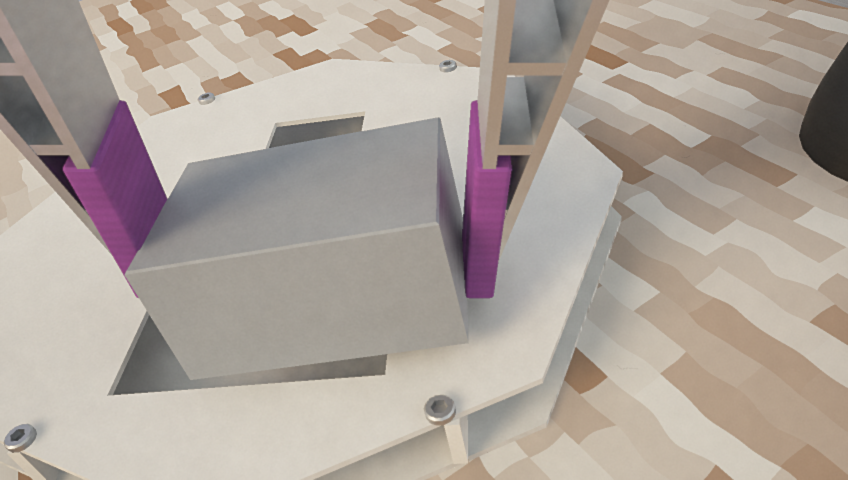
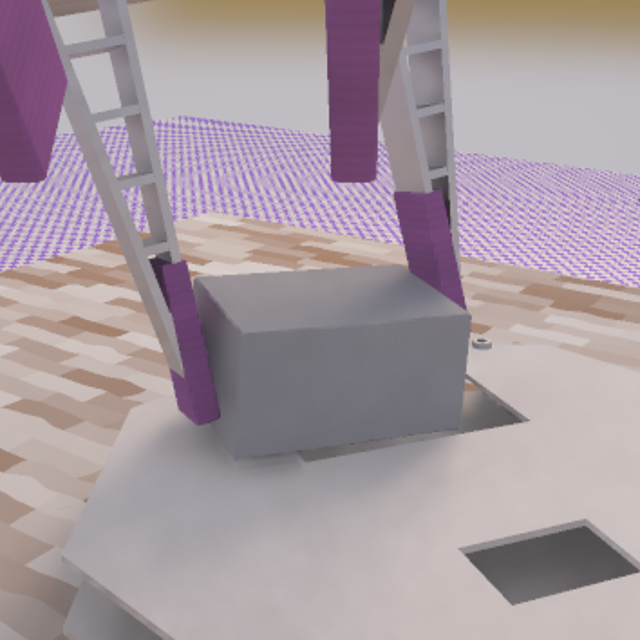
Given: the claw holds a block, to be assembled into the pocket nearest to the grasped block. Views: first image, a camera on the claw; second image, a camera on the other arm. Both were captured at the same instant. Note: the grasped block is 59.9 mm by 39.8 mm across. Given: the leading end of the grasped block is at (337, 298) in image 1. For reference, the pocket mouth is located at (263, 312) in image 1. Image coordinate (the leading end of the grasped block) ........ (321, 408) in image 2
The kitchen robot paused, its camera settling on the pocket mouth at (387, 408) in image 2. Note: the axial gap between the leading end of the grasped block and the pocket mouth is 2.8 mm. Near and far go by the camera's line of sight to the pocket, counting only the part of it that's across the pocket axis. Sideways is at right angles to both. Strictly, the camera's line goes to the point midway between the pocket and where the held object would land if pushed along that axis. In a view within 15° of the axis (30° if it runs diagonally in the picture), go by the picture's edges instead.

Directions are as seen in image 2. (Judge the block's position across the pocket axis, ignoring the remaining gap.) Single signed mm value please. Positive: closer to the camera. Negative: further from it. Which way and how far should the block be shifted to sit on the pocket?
-7

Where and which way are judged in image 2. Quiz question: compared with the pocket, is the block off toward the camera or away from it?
Toward it

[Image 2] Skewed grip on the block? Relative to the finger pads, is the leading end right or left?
left

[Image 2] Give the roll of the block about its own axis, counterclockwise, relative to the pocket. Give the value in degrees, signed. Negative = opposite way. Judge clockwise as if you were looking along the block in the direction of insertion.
+1

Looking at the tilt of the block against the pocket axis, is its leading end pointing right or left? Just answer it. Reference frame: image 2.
left

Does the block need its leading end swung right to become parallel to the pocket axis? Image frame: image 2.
yes

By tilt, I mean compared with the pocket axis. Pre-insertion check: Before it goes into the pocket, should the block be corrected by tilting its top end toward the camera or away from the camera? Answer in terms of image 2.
Its top end should be tilted 2° away from the camera.

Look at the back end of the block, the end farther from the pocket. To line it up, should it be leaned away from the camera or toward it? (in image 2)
Away
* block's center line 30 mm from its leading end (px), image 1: (295, 191)
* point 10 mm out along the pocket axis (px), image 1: (249, 282)
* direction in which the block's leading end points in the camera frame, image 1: [0.21, 0.78, 0.59]
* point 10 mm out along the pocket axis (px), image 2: (388, 371)
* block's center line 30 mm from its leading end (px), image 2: (330, 297)
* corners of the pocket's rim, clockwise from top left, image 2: (251, 395), (453, 364), (531, 421), (305, 462)
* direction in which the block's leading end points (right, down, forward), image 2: [-0.08, 0.98, 0.15]
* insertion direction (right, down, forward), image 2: [-0.01, 0.99, 0.12]
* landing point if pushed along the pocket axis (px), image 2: (320, 418)
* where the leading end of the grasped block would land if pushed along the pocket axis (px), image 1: (340, 306)

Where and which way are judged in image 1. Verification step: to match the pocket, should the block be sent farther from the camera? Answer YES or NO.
YES

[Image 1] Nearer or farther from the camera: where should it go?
farther
